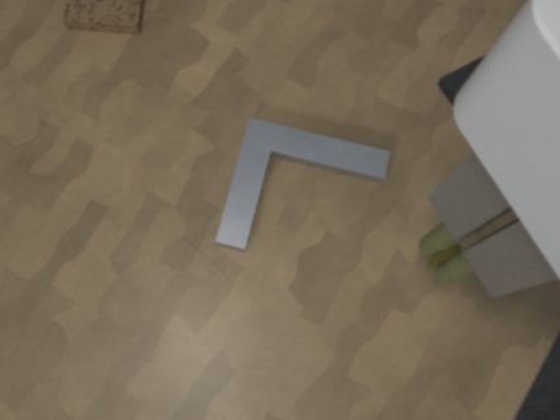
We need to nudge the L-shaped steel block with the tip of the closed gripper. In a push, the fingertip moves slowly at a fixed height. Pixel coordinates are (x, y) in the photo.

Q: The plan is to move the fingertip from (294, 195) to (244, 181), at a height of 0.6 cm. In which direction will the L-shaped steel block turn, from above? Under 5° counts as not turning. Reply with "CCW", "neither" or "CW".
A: CW
